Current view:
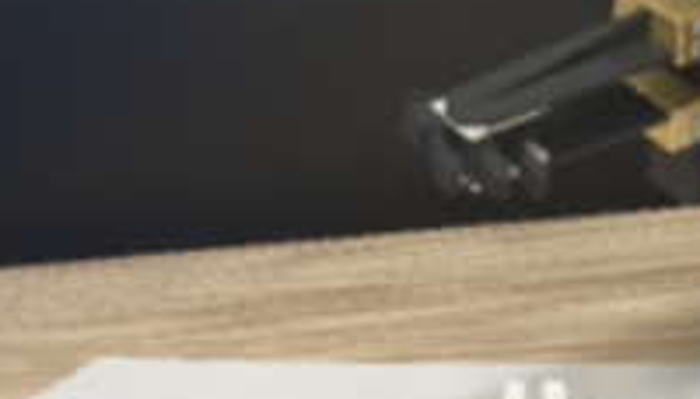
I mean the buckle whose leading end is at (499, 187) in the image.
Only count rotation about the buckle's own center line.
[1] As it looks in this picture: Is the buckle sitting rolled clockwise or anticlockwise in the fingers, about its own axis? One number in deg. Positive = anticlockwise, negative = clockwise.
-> -19
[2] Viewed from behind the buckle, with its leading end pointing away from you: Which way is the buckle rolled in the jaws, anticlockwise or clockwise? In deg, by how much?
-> 19 deg anticlockwise
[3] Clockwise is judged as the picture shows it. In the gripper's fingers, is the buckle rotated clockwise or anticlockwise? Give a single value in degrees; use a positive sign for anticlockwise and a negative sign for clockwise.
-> -19
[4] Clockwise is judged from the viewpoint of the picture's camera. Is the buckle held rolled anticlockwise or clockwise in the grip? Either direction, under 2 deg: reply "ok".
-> clockwise
